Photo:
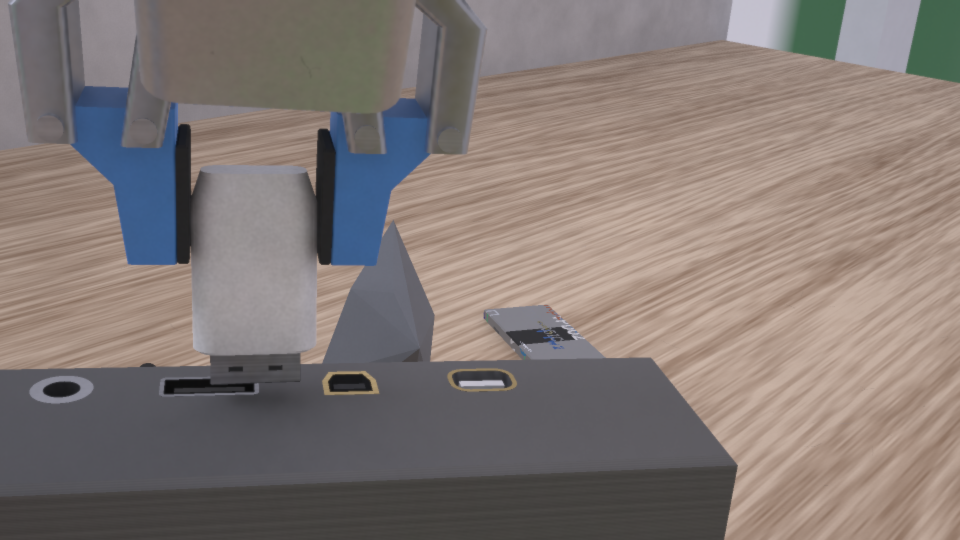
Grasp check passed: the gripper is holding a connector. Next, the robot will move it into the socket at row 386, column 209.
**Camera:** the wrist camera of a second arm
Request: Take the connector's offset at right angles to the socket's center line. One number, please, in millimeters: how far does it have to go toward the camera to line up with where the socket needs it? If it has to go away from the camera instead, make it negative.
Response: -4.5 mm
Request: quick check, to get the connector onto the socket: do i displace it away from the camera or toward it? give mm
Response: away from the camera, 4.5 mm
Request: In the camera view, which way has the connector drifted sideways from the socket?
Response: To the right
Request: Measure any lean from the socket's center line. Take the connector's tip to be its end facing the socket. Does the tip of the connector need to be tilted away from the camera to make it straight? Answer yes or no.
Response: yes
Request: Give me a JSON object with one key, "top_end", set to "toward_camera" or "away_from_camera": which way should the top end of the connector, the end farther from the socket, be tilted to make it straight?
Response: {"top_end": "toward_camera"}
